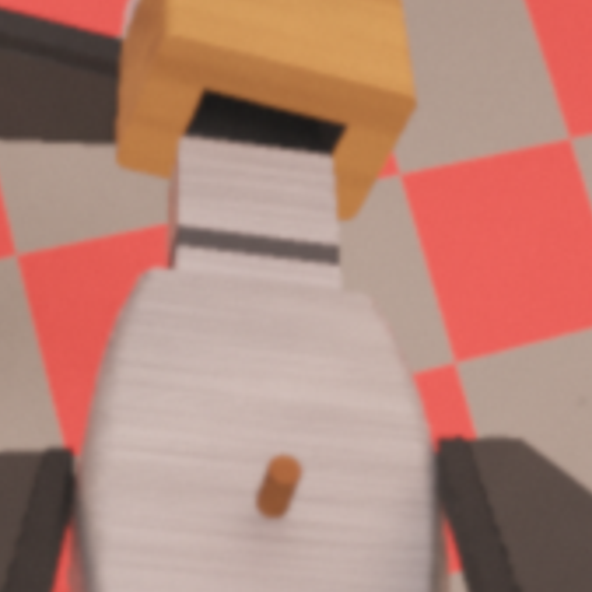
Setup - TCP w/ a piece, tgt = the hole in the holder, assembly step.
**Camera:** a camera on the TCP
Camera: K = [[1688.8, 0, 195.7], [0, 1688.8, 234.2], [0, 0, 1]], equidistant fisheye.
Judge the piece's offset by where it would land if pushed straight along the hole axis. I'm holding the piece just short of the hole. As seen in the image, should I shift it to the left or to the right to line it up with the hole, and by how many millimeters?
To the right, 1.5 mm
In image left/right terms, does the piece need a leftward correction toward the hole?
No
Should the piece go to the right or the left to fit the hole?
It should go to the right.
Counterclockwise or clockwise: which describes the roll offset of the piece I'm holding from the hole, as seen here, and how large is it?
Counterclockwise, 8°.
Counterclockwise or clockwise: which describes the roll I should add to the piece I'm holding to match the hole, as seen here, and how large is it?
Clockwise, 8°.
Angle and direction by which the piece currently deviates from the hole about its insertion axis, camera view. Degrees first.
8° counterclockwise
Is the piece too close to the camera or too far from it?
Too close
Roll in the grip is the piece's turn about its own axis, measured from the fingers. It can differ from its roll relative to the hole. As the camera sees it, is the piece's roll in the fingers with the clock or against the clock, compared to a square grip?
with the clock
